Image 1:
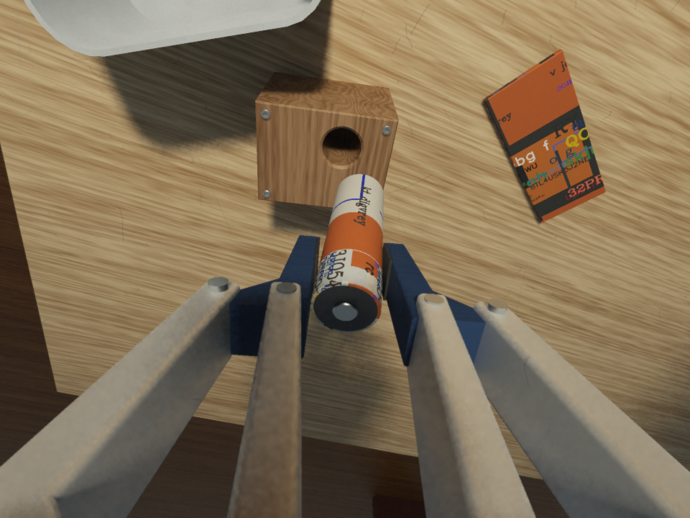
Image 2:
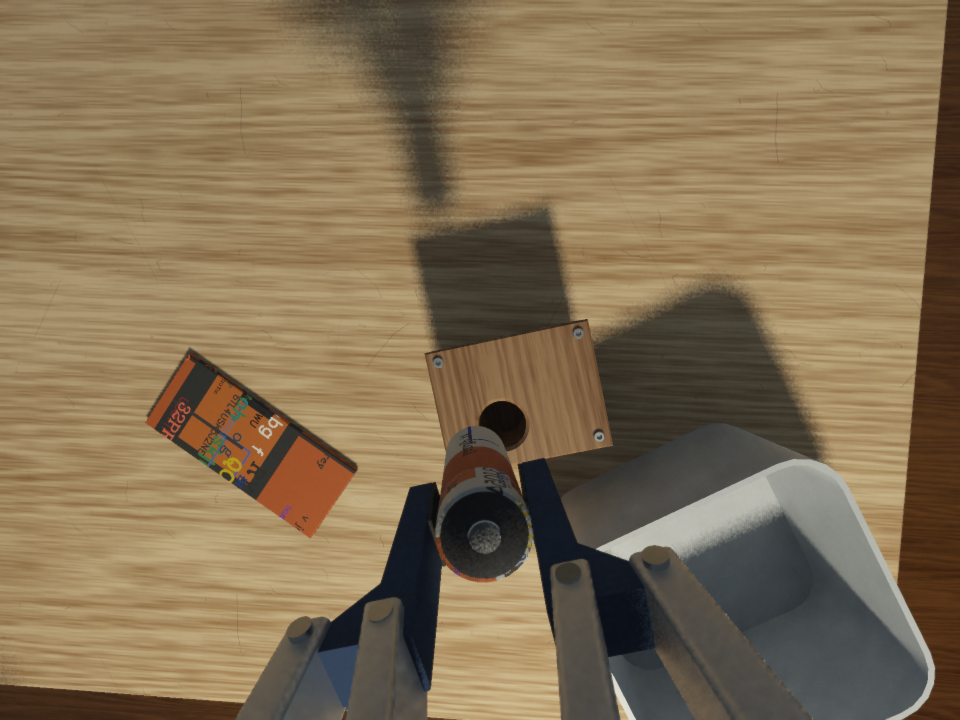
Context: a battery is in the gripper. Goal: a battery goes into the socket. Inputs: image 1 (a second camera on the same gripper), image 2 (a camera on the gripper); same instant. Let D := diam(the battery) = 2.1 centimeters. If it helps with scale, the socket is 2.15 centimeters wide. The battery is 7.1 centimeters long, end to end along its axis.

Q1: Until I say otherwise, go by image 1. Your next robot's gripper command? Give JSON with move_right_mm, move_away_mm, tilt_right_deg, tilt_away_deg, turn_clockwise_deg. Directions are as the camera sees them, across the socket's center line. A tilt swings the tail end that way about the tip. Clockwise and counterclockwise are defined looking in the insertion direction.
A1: {"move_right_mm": -8.8, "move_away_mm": -1.5, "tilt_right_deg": 5, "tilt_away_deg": 2, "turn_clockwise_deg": 0}

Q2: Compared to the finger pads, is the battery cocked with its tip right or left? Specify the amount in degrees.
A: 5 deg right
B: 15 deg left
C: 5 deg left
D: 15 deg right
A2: A
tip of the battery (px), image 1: [360, 195]
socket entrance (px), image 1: [341, 148]
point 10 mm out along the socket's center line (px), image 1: [341, 156]
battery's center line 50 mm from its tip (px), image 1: [350, 266]
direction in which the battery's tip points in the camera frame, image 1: [0.09, -0.61, 0.78]
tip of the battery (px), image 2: [475, 455]
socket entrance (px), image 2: [502, 425]
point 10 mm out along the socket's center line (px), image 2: [502, 429]
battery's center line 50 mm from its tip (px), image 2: [481, 503]
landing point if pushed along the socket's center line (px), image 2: [482, 428]
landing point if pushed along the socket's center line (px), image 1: [357, 151]

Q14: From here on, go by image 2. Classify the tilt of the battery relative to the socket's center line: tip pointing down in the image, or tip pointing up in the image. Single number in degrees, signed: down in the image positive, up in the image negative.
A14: 0

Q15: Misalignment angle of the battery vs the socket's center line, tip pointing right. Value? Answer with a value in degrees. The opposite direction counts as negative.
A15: -5
